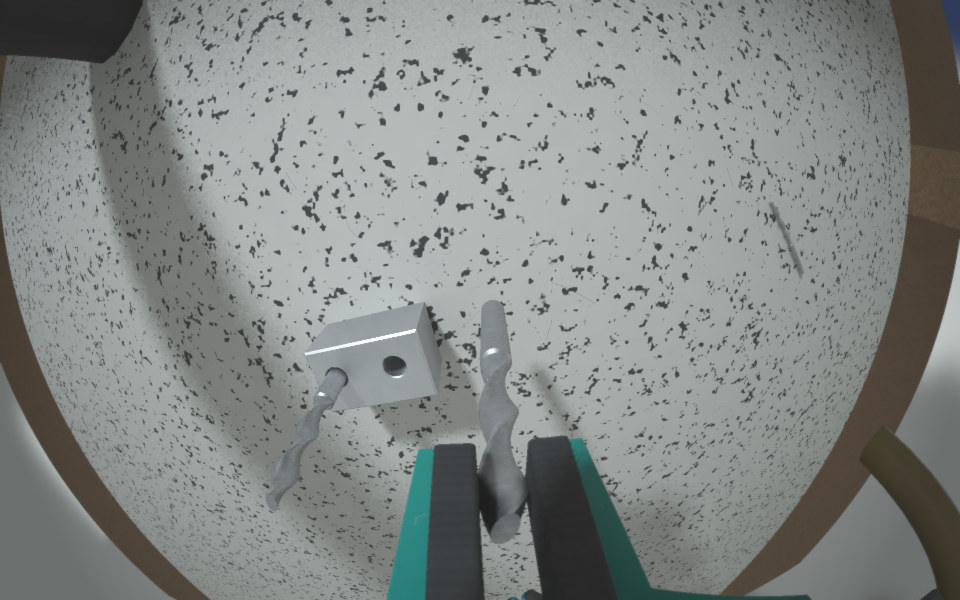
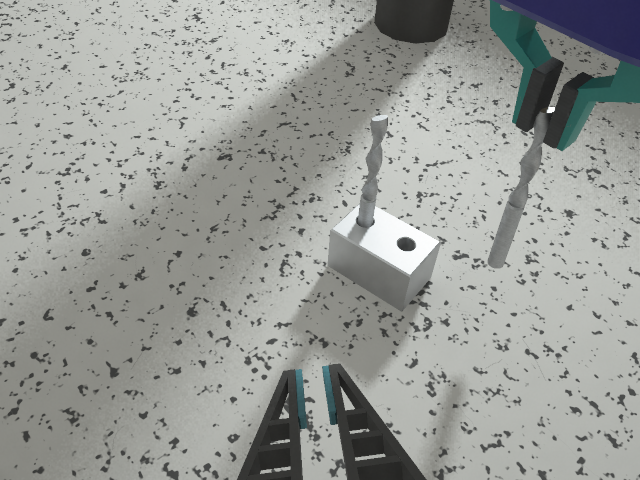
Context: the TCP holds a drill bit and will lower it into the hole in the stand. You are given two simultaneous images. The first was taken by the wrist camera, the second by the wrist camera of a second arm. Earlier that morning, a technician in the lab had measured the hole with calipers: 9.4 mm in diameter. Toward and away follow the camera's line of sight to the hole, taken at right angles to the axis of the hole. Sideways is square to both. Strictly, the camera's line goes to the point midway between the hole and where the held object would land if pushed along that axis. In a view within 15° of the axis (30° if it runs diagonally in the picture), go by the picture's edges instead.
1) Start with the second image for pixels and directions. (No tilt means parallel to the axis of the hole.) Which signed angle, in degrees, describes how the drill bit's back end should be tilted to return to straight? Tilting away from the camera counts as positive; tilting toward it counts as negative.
-3°
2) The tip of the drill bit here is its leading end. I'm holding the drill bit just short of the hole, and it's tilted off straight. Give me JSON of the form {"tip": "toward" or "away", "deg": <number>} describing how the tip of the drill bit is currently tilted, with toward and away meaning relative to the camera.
{"tip": "toward", "deg": 3}
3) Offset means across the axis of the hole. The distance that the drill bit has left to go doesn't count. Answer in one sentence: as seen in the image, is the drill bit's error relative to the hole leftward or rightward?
Its error is rightward.
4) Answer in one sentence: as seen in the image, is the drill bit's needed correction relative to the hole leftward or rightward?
Its needed correction is leftward.
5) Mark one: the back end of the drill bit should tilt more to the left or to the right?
right
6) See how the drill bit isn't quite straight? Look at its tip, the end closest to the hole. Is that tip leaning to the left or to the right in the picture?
Right
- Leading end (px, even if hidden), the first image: (492, 310)
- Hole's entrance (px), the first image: (394, 366)
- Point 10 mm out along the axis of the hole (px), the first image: (389, 380)
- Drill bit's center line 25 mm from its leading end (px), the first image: (494, 339)
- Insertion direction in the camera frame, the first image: [-0.04, -0.34, 0.94]
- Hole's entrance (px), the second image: (406, 244)
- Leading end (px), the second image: (495, 263)
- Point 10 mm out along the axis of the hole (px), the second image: (409, 230)
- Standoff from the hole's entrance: 2 mm
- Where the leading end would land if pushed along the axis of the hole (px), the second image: (493, 266)
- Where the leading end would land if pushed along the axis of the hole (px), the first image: (492, 307)
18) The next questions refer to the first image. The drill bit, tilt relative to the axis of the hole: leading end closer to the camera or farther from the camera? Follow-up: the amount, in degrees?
1° farther
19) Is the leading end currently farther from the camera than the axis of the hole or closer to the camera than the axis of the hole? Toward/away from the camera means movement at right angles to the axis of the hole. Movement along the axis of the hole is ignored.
Closer
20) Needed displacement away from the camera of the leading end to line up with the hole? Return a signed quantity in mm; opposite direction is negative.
30
